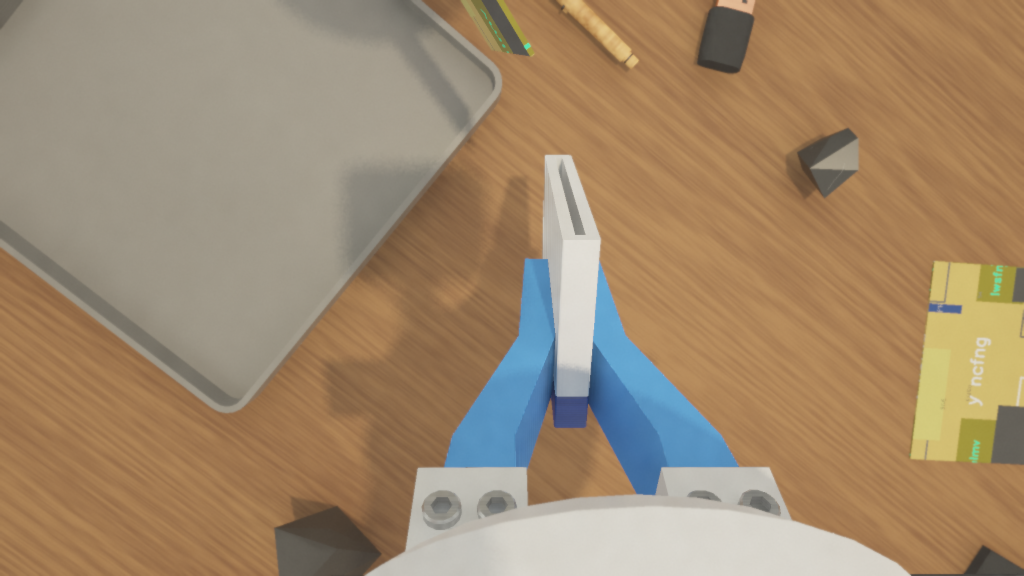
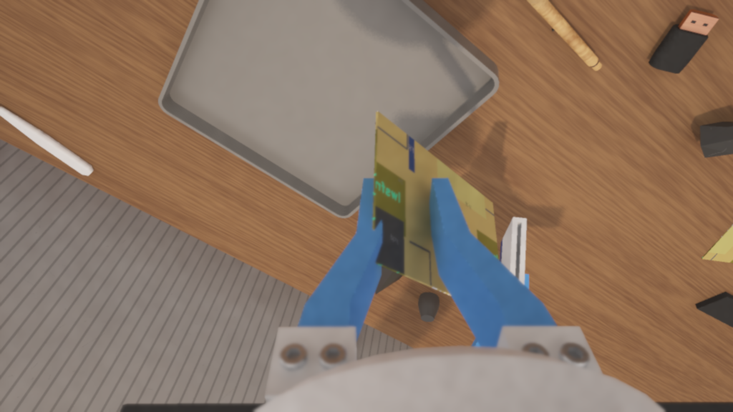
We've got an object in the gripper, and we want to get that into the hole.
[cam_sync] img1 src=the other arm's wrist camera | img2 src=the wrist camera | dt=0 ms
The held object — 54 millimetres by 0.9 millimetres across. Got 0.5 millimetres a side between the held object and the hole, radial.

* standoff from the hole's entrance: 29.3 mm

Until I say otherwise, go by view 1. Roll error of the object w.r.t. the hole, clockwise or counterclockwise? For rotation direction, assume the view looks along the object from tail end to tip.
counterclockwise

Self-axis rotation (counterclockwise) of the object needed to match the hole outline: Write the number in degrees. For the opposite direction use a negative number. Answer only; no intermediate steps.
-10
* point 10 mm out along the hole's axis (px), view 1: (569, 145)
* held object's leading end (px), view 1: (509, 52)

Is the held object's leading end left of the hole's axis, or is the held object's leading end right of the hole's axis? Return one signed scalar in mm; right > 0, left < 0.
-13.3

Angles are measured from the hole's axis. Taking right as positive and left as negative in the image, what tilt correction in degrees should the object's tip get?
-33°
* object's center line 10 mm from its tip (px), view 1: (481, 6)

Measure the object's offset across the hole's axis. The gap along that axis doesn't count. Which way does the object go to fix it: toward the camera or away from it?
Away from the camera, 2.2 mm.

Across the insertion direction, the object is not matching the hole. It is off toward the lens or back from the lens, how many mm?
Toward the lens, 2.2 mm.
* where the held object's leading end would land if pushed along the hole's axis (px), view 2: (489, 272)
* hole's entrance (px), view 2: (517, 273)
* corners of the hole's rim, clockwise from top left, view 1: (555, 157), (562, 158), (585, 234), (574, 234)
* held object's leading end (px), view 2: (497, 257)

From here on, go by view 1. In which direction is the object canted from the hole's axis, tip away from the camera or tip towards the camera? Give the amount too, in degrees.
3 degrees away

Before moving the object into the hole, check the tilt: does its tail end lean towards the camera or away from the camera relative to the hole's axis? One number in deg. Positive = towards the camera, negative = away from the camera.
3
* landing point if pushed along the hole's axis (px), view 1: (508, 191)
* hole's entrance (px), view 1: (567, 189)

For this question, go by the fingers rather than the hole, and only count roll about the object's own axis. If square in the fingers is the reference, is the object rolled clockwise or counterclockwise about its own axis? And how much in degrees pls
3 degrees clockwise
